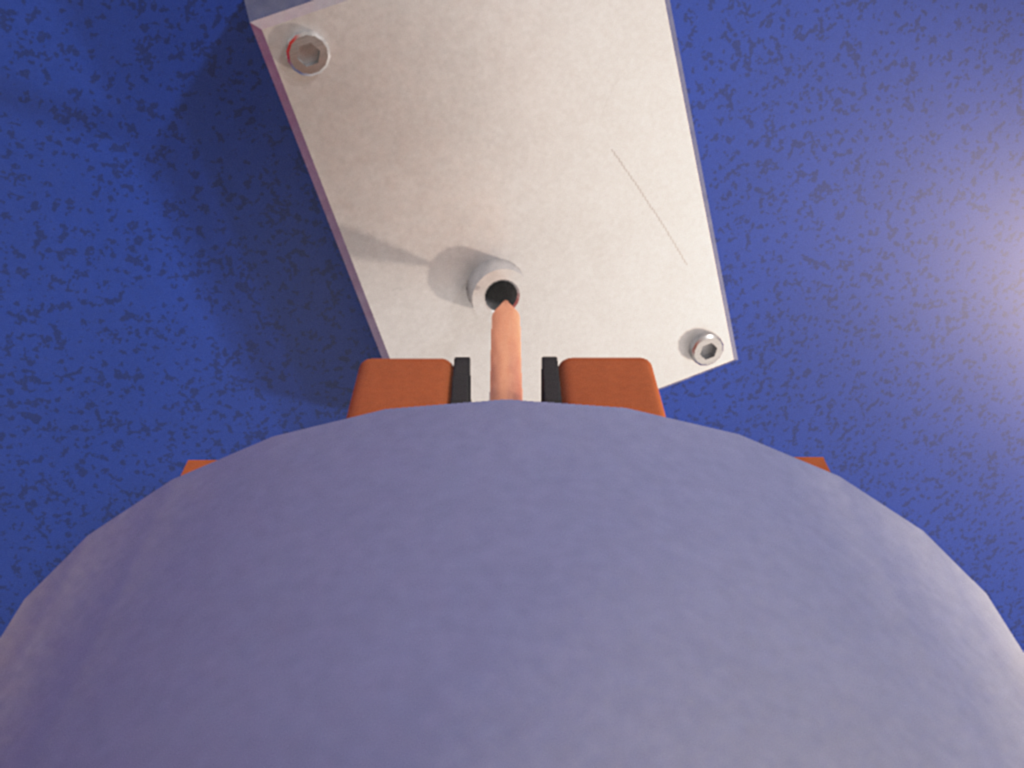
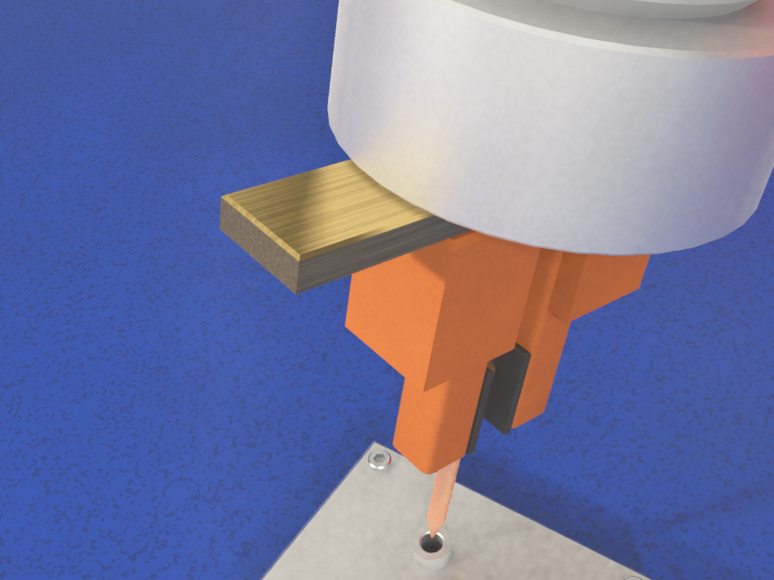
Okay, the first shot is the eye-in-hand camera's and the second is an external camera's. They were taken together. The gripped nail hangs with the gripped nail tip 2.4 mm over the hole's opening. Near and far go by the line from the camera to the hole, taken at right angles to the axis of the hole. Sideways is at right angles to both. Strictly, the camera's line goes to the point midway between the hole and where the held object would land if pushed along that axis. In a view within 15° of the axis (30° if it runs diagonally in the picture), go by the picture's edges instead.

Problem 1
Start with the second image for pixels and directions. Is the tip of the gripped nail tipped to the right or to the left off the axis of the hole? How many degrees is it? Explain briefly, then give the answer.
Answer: Tip at (431, 536)
10 mm back along its center line: (439, 504)
If it were straight, that would be at (430, 510)
The difference has a component of 9.7 px to the right
At about 4.81 px/mm, that's 9.7 / 4.81 = 2.0 mm
Its tail end leans asin(2.0 / 10) = 12° that way, so its tip points to the left
Final answer: 12 degrees left
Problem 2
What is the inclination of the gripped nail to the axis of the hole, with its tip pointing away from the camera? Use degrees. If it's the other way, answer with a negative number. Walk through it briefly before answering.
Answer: If it were straight, the gripped nail would be seen about 33° from end-on
It's seen about 42° from end-on
Its tail end leans 42 - 33 = 9° further from the camera, so its tip points nearer to the camera
Final answer: -9
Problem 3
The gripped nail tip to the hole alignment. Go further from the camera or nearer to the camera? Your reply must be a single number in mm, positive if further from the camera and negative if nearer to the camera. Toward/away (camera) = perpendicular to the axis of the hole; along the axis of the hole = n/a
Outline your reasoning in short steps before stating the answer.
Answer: The second image: tip at (431, 536), hole at (431, 542)
The first image: tip at (505, 301), hole at (501, 296)
Let g be the gap along the axis, d the offset away from the second image's camera, and s the offset to the right in the second image
s ≈ 0.1 mm
In the second image it looks 1.1 mm out along the axis: 0.54 g + 0.84 d = 1.1
In the first image it looks 0.1 mm across the axis (right is positive): -0.92 d - 0.39 s = 0.1
Solving: g = 2.3 mm, d = -0.2 mm
Final answer: 0.2
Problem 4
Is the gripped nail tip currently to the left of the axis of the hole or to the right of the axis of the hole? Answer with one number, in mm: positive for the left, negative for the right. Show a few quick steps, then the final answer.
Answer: Tip at (431, 536), hole at (431, 542)
Gap along the axis ≈ 2.4 mm
Pushed straight in, it lands at (432, 542)
Its miss has a component of 0.7 px to the right
Scale that way ≈ 4.64 px/mm
Offset = 0.7 / 4.64 = 0.2 mm
Final answer: -0.2
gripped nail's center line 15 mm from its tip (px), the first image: (505, 347)
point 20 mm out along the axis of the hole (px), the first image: (538, 358)
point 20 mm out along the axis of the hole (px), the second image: (427, 487)
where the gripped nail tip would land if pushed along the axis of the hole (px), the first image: (501, 295)
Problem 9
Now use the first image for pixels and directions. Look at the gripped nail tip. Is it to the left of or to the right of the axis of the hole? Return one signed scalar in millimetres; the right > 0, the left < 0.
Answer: 0.1
